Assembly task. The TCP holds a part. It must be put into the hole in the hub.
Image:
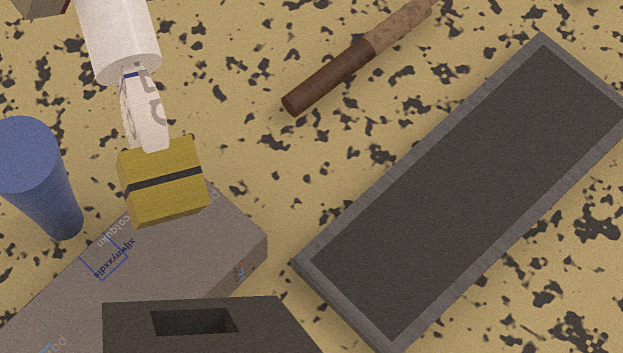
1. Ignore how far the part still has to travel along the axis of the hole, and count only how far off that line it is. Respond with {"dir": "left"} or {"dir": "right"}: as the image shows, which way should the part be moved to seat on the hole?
{"dir": "right"}
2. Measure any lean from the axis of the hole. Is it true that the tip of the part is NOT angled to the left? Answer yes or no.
yes
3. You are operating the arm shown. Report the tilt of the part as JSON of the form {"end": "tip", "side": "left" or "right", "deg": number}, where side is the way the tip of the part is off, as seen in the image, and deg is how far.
{"end": "tip", "side": "right", "deg": 15.6}
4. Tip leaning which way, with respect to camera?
Toward the camera.
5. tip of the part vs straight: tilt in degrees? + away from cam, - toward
-15.6°
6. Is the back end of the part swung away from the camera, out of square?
Yes
